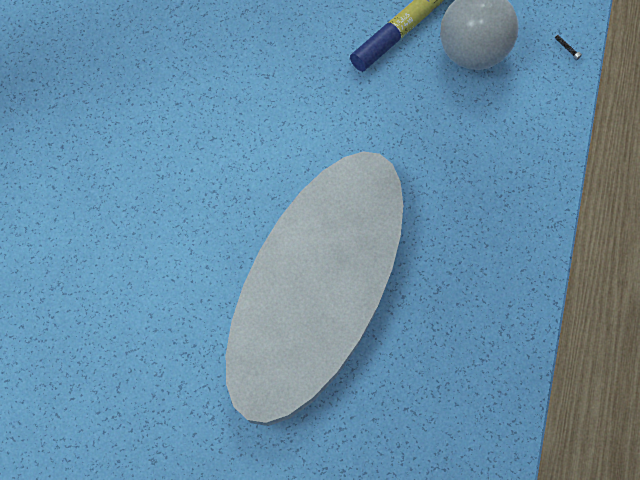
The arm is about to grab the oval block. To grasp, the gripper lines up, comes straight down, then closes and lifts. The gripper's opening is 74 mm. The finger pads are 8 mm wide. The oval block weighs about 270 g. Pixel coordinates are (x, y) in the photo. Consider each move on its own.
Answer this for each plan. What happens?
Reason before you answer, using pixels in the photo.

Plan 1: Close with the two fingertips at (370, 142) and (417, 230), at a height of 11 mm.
Way in: clear.
The fingers overlap it by 12 mm from their tips.
They meet a corner or a slope.
That's too steep for friction to hold.
Answer: It slips out as the fingers close.

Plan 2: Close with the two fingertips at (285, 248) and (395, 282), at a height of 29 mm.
Way in: clear.
Between the pads: nothing. They close 6 mm short of it.
Answer: The fingers miss it, and close on air.
